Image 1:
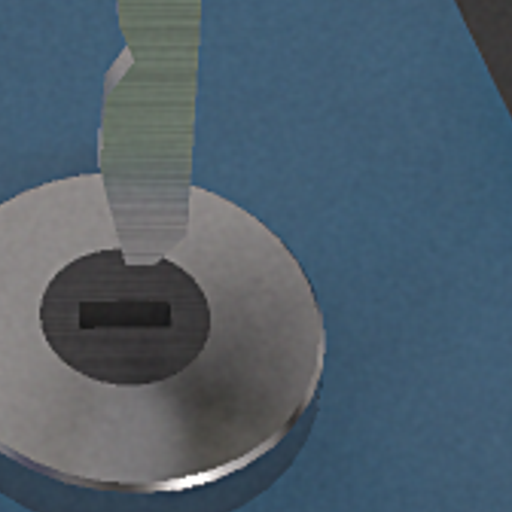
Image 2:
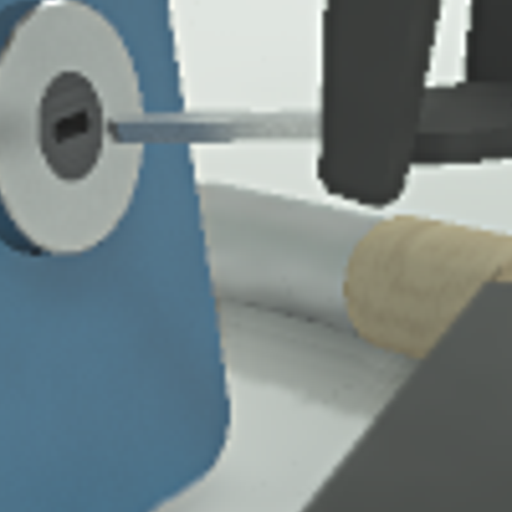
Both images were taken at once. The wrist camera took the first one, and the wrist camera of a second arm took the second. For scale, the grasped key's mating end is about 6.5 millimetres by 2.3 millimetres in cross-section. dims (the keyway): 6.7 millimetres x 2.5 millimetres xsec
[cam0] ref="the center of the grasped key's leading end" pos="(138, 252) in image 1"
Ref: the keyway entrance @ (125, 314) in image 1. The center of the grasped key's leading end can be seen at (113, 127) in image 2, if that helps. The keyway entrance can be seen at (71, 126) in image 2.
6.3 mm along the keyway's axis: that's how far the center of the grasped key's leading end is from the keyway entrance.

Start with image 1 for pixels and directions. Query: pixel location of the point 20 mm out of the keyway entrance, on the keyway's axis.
(133, 109)

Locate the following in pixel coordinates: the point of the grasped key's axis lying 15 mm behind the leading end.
(145, 94)

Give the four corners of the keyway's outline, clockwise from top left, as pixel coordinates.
(78, 301), (169, 300), (172, 327), (80, 329)

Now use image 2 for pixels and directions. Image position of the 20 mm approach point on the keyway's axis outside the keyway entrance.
(221, 123)

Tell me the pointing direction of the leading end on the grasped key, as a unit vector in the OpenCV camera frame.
[-0.91, 0.01, 0.41]

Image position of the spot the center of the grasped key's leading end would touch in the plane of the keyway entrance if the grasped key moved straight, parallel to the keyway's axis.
(67, 128)

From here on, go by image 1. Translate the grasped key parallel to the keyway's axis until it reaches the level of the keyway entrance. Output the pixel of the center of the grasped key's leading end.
(136, 314)

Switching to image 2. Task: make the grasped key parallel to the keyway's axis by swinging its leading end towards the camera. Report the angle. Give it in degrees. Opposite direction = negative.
0

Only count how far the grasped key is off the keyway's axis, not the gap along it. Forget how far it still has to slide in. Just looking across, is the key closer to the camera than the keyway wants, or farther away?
closer

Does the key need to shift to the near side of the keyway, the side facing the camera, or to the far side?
far

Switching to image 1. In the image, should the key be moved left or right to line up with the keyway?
Left

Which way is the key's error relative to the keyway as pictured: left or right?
Right
